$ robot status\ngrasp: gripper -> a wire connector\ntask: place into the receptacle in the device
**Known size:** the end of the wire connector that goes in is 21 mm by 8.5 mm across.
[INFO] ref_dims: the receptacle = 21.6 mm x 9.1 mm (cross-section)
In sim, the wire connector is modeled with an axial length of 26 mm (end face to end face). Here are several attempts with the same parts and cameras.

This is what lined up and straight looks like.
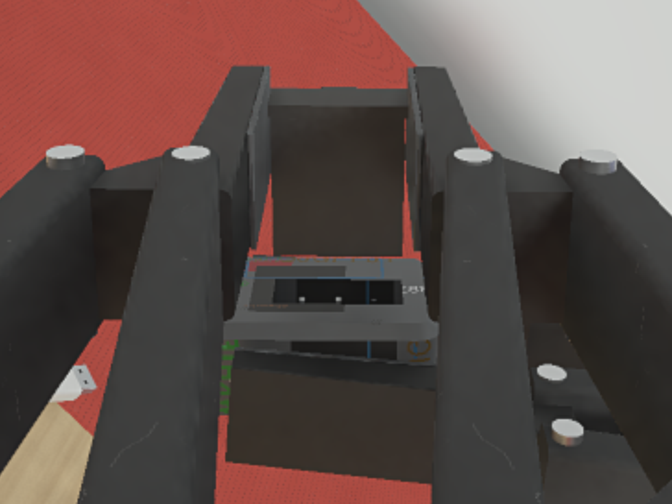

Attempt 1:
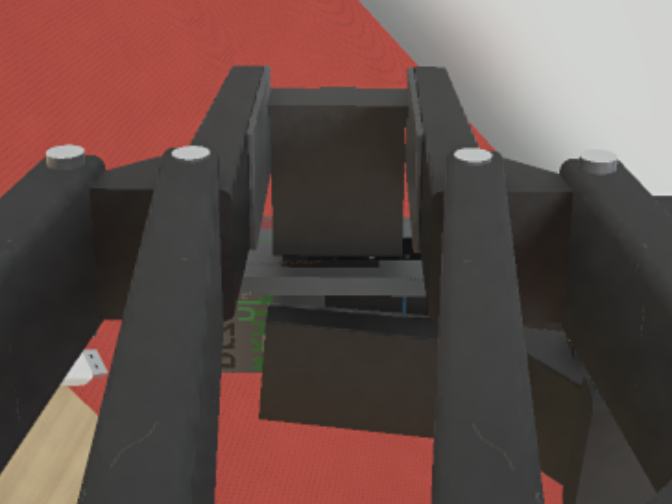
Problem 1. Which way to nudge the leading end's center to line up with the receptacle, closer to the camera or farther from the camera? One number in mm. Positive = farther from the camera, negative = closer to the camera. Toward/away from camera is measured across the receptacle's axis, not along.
-0.4
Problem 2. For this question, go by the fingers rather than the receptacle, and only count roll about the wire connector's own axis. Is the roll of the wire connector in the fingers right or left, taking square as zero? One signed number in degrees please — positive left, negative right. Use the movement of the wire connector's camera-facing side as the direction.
0
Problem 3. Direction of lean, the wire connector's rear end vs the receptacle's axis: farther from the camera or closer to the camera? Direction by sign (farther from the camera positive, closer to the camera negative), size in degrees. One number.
0
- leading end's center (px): [337, 246]
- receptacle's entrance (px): [371, 248]
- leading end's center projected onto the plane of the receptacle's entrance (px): [337, 247]
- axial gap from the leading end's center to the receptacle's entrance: 0.2 mm

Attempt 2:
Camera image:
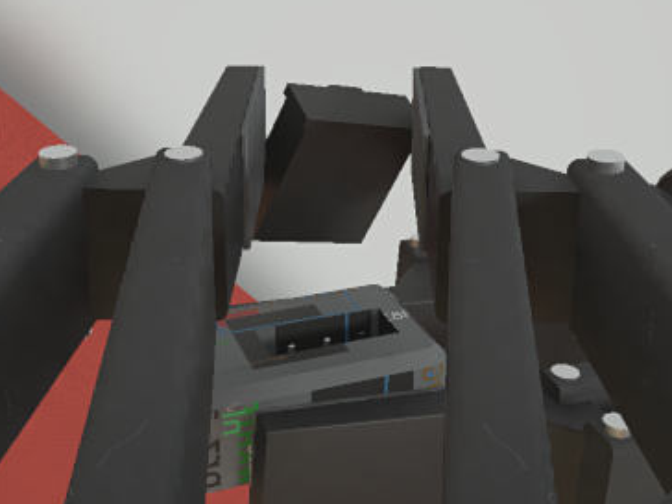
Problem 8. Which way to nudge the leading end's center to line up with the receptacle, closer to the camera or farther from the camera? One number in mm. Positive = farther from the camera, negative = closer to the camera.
-14.1
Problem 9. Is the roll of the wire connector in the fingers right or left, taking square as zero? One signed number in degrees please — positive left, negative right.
-25
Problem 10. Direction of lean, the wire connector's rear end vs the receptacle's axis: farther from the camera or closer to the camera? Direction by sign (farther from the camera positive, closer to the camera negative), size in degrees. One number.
-15
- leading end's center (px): [298, 226]
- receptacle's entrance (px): [327, 331]
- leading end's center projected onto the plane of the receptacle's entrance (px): [299, 291]
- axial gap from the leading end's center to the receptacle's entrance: 12.3 mm

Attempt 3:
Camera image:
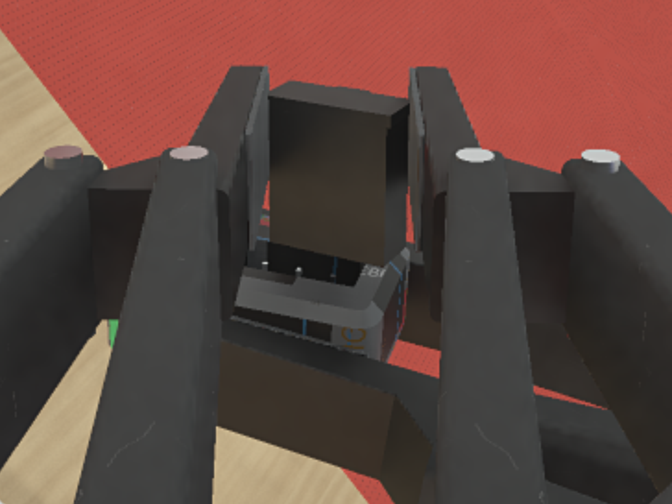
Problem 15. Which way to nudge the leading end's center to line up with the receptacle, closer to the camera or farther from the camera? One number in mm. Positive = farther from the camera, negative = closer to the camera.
1.3
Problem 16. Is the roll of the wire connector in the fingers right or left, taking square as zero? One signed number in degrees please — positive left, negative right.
26
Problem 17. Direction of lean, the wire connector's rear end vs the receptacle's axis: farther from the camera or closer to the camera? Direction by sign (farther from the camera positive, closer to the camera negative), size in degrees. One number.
6
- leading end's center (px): [337, 245]
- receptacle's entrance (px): [299, 261]
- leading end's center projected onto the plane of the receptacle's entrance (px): [336, 267]
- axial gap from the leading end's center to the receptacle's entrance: 4.1 mm

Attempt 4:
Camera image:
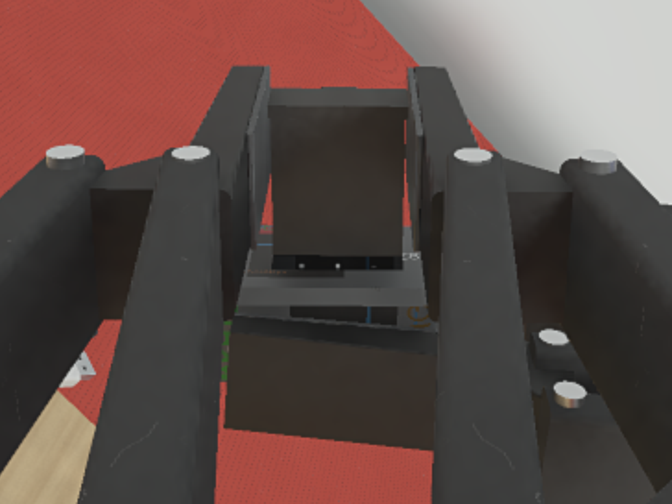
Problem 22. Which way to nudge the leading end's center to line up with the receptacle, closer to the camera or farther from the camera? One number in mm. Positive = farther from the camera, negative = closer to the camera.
0.1
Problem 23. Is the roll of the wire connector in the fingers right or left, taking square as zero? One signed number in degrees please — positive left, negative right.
0
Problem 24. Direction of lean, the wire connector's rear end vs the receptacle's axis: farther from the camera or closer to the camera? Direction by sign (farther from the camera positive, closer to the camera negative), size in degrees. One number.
0
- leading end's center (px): [338, 245]
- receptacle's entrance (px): [337, 258]
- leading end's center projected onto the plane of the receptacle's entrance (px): [338, 258]
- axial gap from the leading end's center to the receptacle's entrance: 2.3 mm

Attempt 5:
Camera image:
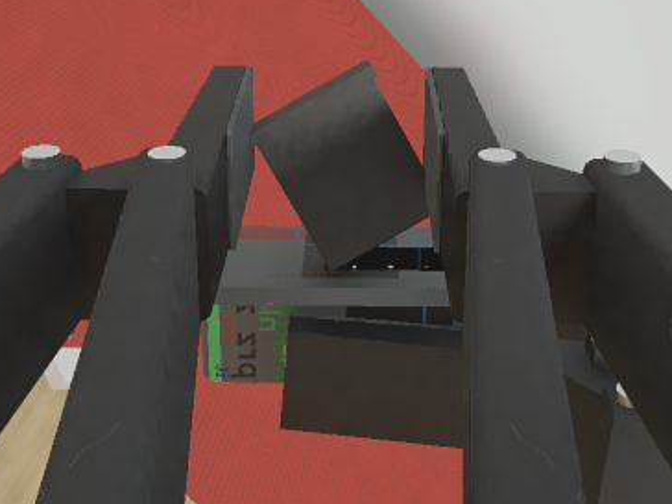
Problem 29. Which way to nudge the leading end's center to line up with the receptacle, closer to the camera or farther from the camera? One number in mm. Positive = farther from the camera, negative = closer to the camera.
2.7
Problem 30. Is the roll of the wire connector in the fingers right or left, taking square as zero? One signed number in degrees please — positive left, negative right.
-6
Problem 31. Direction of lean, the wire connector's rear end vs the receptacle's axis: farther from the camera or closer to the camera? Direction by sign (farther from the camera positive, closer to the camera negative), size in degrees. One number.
6
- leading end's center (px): [385, 233]
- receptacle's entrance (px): [390, 258]
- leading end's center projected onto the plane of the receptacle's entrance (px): [385, 265]
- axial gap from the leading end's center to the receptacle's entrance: 5.7 mm

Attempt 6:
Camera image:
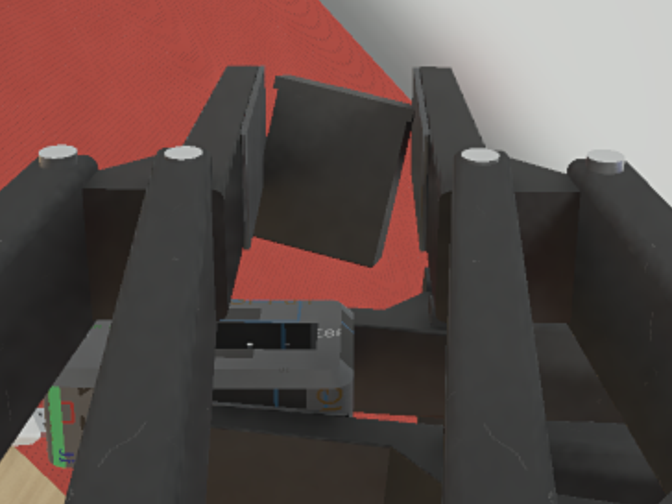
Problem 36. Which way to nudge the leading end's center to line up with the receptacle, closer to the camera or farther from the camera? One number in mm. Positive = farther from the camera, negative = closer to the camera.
-6.1
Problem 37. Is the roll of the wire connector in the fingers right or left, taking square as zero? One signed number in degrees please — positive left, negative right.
11
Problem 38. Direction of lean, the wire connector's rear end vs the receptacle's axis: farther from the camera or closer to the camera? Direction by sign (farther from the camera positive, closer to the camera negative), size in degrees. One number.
10
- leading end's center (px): [314, 247]
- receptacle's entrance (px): [249, 335]
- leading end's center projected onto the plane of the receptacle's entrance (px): [314, 316]
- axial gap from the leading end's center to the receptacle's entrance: 12.3 mm

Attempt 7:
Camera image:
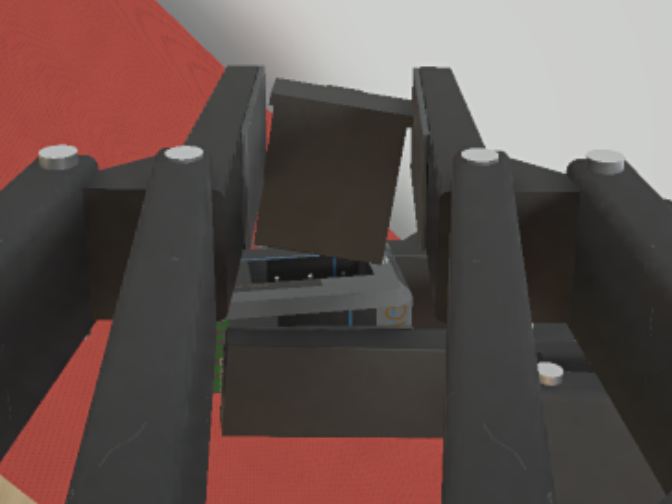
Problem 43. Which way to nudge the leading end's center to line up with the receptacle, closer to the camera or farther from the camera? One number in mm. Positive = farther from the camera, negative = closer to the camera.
12.8
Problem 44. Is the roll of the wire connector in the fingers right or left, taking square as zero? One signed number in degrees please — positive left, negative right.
2
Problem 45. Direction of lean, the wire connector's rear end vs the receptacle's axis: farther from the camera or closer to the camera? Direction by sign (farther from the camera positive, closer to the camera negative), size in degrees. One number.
1
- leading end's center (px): [319, 245]
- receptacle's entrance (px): [310, 267]
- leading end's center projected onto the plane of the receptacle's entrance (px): [319, 301]
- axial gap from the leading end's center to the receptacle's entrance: 10.4 mm
